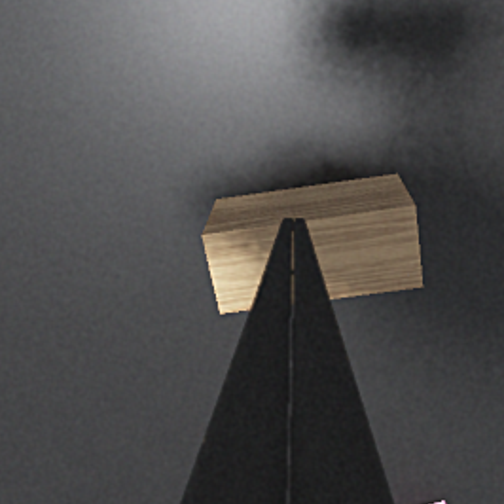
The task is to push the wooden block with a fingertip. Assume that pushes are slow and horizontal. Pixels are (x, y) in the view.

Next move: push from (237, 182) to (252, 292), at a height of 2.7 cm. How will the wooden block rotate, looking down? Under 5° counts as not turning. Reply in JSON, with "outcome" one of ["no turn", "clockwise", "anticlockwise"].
{"outcome": "anticlockwise"}

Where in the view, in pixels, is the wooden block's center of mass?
(312, 240)
